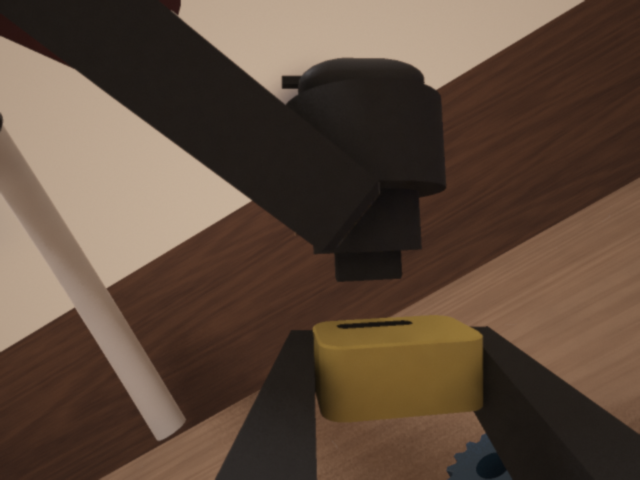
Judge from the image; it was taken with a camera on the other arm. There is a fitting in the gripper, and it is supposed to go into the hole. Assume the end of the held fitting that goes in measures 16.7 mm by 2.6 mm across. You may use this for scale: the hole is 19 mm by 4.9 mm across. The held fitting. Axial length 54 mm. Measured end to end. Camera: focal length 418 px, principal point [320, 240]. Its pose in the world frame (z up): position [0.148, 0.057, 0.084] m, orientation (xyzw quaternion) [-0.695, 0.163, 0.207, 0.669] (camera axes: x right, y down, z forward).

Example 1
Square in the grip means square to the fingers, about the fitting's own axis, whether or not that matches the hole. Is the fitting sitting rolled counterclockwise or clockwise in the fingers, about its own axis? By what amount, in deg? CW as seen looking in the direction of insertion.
counterclockwise, 17°

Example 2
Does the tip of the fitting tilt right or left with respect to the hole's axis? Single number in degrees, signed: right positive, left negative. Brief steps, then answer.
Tip at [369, 280]
50 mm back along its center line: [359, 80]
If it were straight, that would be at [363, 73]
The difference has a component of 4.7 px left
At about 4.1 px/mm, that's 4.7 / 4.1 = 1.1 mm
Its back end leans asin(1.1 / 50) = 1° that way, so its tip points right
Answer: 1

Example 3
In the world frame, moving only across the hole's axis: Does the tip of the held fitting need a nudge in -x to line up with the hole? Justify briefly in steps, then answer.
Move right ≈ 1.1 mm, along [0.88, -0.07, -0.48]
Move away from the camera ≈ 0.2 mm, along [0.06, 1.00, -0.03]
x: 1.1 × 0.88 + 0.2 × 0.06 = 1.0 mm
Answer: no

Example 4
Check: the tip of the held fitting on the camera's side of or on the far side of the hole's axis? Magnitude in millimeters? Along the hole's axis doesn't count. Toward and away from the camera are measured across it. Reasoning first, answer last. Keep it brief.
Tip at [369, 280], hole at [374, 324]
Gap along the axis ≈ 11.1 mm
Pushed straight in, it lands at [370, 324]
Its miss has a component of 0.2 px towards the camera
Scale that way ≈ 1.03 px/mm
Offset = 0.2 / 1.03 = 0.2 mm
Answer: camera's side, 0.2 mm

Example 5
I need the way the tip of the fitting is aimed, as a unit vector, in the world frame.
[-0.46, -0.09, -0.88]

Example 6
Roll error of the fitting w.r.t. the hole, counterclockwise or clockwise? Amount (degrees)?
0°

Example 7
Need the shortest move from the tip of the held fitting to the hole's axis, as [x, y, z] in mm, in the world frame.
[1.0, 0.1, -0.5]

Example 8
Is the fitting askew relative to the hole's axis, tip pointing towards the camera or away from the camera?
towards
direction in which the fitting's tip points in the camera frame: [0.04, 1.00, -0.04]
